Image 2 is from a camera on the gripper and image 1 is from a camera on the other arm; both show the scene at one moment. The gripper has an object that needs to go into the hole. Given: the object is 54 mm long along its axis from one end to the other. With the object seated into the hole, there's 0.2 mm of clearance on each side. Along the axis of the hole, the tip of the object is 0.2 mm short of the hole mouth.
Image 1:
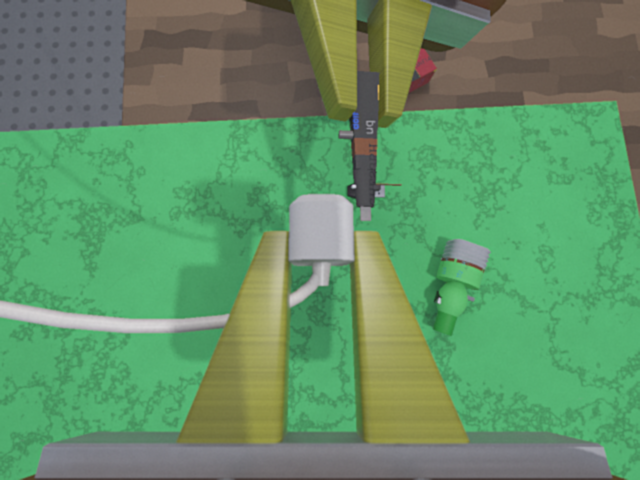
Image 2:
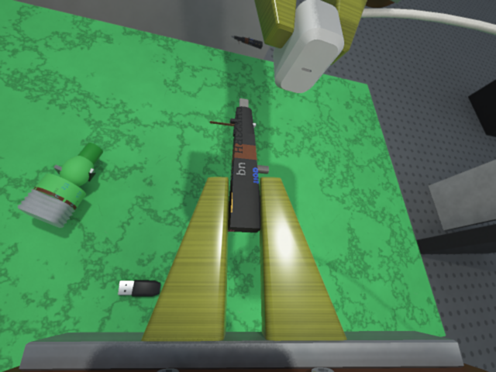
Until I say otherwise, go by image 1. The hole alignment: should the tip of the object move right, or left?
left
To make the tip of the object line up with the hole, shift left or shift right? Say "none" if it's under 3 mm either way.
left
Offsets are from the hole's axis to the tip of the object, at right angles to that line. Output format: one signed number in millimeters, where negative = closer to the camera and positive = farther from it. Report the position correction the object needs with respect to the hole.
-23.1
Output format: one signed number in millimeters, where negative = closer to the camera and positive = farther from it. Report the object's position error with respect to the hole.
23.1
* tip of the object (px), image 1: (365, 220)
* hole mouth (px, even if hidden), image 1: (321, 206)
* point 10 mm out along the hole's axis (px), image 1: (321, 171)
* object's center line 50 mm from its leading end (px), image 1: (362, 87)
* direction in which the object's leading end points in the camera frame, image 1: [0.00, 0.99, -0.15]
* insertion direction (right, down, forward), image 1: [0.00, 0.99, -0.15]
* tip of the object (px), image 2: (243, 99)
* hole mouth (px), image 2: (306, 70)
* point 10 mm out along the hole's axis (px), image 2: (309, 92)
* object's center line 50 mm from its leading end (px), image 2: (244, 218)
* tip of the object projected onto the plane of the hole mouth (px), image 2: (243, 99)
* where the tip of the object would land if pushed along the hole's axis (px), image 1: (365, 221)
